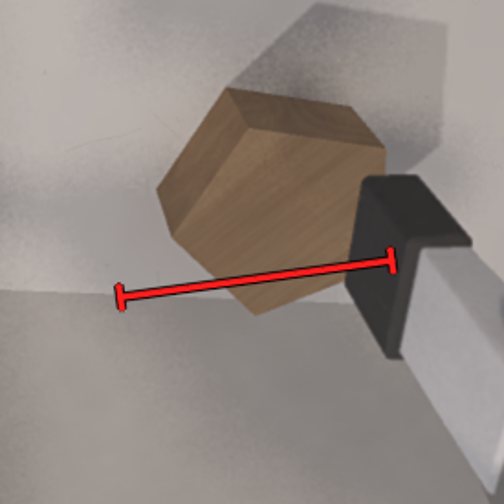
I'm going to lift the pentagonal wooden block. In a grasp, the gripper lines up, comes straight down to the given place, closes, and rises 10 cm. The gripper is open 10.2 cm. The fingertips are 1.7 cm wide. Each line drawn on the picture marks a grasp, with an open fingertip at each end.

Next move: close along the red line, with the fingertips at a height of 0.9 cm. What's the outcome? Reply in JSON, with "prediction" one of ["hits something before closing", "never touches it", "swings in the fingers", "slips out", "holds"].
{"prediction": "slips out"}
